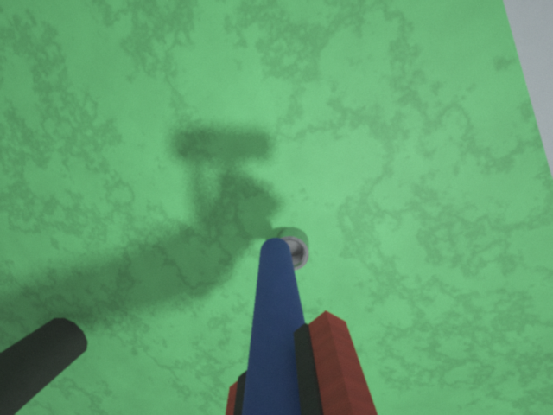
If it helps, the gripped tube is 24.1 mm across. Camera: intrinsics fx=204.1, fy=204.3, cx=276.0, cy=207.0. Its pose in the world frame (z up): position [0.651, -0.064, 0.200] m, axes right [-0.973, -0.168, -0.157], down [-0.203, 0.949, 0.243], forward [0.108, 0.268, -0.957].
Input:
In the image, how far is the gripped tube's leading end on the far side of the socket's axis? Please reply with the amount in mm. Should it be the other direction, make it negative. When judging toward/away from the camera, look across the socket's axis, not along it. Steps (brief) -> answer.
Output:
Tip at [275, 251], socket at [289, 253]
Gap along the axis ≈ 28.0 mm
Pushed straight in, it lands at [280, 238]
Its miss has a component of 12.3 px nearer to the camera
Scale that way ≈ 0.98 px/mm
Offset = 12.3 / 0.98 = 12.6 mm
Final answer: -12.6
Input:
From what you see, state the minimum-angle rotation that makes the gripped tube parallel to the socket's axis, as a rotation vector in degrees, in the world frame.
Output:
[-2, 11, 0]
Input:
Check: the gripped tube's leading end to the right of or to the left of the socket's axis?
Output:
left
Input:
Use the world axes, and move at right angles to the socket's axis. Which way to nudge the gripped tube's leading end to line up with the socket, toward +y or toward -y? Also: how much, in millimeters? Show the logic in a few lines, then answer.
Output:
Move to the right ≈ 12.6 mm, along [-1.00, 0.07, 0.00]
Move further from the camera ≈ 12.5 mm, along [0.07, 1.00, 0.00]
y: 12.6 × 0.07 + 12.5 × 1.0 = 13.4 mm
Final answer: +y, 13.4 mm
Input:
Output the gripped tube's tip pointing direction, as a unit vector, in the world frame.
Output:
[0.18, 0.03, -0.98]
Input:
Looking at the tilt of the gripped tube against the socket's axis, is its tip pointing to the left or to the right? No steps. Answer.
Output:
left
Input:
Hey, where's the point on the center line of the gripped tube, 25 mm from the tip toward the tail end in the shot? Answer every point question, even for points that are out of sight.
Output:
[276, 268]
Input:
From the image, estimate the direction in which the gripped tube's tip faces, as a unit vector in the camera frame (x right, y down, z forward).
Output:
[-0.03, -0.25, 0.97]
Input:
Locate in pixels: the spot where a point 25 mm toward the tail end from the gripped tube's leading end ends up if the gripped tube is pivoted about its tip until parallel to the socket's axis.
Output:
[269, 268]
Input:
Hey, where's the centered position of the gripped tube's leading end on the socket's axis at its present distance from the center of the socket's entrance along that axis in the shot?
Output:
[286, 269]
